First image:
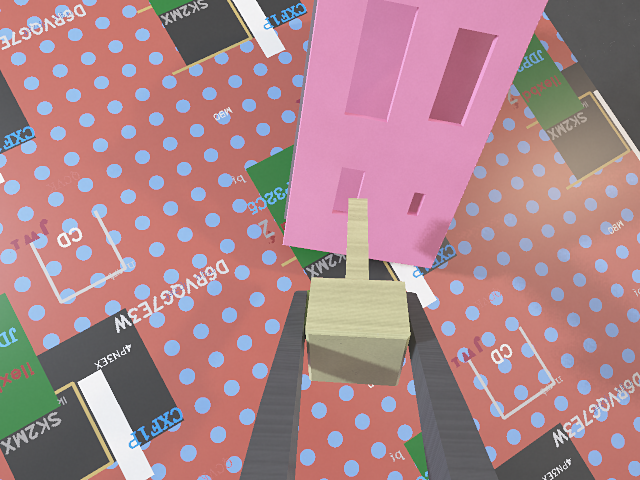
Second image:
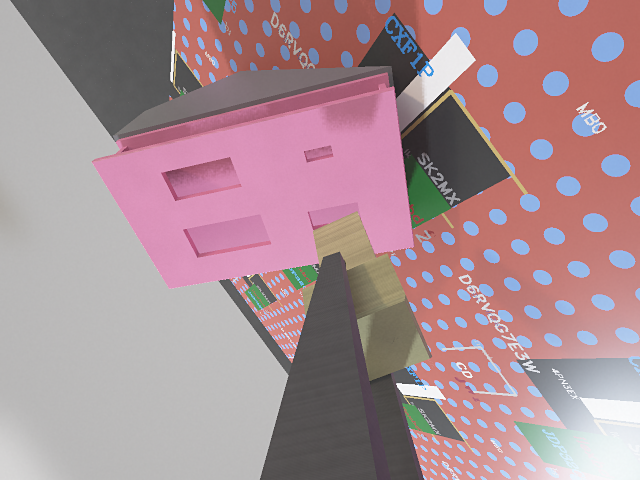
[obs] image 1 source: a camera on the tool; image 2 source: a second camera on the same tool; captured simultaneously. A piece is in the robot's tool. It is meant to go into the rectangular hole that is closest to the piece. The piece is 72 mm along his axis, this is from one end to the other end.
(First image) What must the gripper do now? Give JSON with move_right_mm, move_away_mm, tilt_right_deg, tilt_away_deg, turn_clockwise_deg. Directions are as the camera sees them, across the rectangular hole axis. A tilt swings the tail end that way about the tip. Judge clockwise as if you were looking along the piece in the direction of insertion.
{"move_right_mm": -3.3, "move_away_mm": -3.4, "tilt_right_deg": 3, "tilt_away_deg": -8, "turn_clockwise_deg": 10}
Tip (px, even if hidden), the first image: (356, 216)
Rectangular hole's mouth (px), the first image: (348, 193)
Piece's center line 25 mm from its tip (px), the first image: (356, 256)
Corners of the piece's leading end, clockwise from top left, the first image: (350, 198), (365, 198), (362, 233), (349, 233)
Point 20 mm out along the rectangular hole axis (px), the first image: (349, 214)
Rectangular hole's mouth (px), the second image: (334, 216)
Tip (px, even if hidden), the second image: (337, 226)
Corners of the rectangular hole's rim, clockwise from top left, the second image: (307, 211), (357, 202), (361, 221), (313, 230)
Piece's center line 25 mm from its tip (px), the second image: (347, 258)
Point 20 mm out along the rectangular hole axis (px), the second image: (334, 239)
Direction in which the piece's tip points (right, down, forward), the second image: [-0.11, -0.57, 0.82]
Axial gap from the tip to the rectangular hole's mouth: 16.5 mm
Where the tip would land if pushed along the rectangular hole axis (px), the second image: (337, 208)
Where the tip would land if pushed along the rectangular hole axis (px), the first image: (355, 198)
